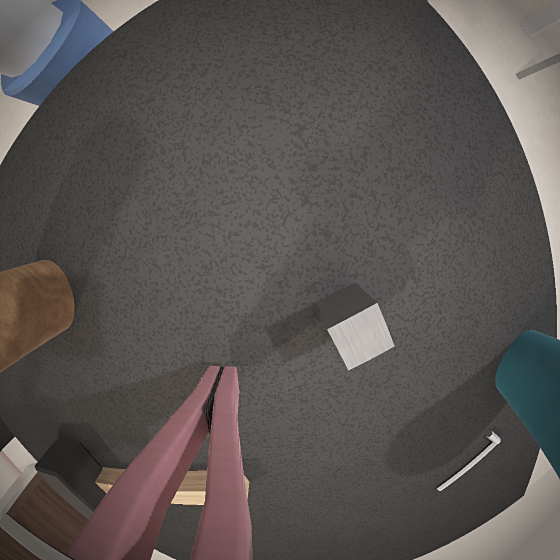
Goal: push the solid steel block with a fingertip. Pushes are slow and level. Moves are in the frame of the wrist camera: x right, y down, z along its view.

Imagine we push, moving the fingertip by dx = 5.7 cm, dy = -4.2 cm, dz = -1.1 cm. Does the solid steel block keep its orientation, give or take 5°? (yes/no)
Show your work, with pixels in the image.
The push goes from [224, 380] to [341, 300].
In the image, it goes mostly right.
The center of mass is at [352, 323].
The push's line passes above the center of mass.
Pushing right, above the center of mass, turns it clockwise.
Answer: no

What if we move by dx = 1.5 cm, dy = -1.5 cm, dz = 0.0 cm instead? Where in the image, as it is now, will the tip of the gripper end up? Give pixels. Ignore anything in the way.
[251, 353]

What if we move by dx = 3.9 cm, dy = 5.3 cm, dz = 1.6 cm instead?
[294, 445]
